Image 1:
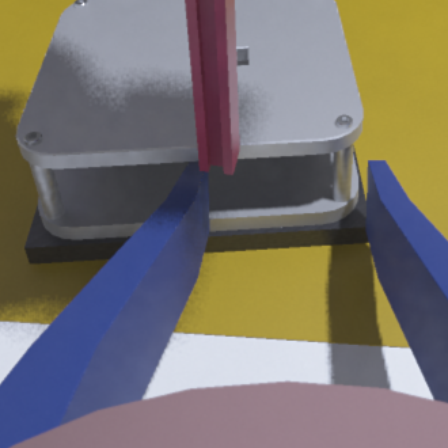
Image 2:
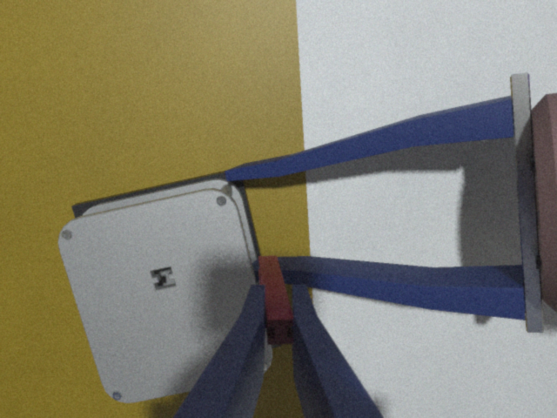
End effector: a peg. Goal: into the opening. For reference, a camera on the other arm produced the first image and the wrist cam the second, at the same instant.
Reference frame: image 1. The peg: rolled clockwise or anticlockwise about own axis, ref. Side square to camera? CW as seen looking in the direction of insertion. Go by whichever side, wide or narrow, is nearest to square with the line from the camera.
Clockwise
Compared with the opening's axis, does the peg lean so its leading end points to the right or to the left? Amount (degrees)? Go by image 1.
1.4 deg left
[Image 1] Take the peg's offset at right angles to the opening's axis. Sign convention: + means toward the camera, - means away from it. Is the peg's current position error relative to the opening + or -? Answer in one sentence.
The error is +.
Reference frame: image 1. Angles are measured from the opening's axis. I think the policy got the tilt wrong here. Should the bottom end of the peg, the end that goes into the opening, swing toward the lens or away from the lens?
toward
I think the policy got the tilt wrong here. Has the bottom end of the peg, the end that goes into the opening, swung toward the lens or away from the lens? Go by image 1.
away
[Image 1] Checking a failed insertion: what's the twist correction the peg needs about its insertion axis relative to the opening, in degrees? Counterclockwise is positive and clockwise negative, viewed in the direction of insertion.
12.5°
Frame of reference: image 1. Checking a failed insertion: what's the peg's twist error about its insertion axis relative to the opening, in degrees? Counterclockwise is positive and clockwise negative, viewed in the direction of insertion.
-12.5°
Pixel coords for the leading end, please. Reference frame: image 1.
(220,160)
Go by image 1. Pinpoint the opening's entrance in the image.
(232,56)
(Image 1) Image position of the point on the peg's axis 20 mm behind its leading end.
(216,94)
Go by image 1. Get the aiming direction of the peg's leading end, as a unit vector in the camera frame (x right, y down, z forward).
[-0.02, 0.77, 0.63]
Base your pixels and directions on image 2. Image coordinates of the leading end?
(267,264)
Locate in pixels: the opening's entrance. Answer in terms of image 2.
(163,278)
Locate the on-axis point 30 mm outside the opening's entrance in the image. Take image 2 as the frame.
(146,306)
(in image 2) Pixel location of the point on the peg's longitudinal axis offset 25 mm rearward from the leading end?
(271,282)
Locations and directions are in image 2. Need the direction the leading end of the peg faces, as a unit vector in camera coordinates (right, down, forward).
[-0.07, -0.17, 0.98]
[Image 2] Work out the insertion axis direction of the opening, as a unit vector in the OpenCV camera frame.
[0.00, -0.22, 0.98]
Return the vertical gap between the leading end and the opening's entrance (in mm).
1.6
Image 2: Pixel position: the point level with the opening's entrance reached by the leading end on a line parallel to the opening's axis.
(267,263)
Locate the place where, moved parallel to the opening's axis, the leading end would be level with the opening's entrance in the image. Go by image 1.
(220,165)
